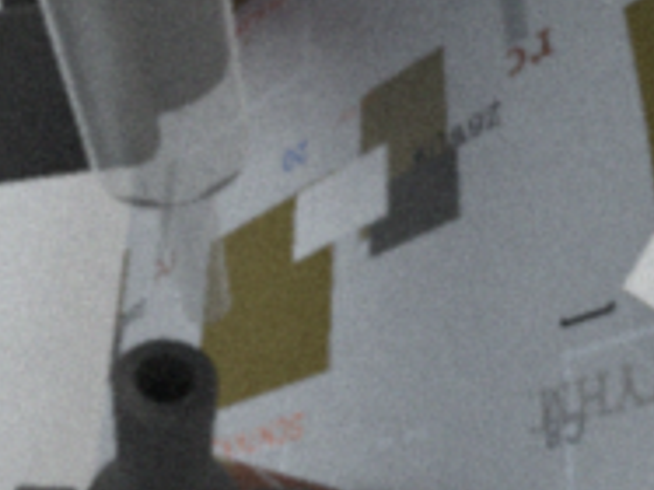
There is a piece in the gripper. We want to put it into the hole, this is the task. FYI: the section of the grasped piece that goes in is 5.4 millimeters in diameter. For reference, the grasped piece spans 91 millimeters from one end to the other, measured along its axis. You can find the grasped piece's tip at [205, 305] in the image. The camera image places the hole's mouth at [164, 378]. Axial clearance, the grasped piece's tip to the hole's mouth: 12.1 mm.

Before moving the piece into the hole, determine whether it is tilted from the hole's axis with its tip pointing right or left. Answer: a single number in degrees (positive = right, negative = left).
10

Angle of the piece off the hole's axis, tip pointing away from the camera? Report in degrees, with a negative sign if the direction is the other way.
2

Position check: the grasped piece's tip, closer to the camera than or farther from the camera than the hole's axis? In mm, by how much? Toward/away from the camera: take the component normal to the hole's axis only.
0.5 mm closer

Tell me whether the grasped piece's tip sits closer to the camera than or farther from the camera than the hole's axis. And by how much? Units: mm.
0.5 mm closer

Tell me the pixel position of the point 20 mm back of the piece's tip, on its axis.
[168, 137]

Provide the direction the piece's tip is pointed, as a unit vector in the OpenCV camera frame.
[0.18, 0.56, 0.81]

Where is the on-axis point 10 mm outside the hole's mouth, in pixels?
[165, 314]

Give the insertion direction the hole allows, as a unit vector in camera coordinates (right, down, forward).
[0.01, 0.58, 0.81]

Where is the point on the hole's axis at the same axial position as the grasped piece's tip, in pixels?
[165, 299]
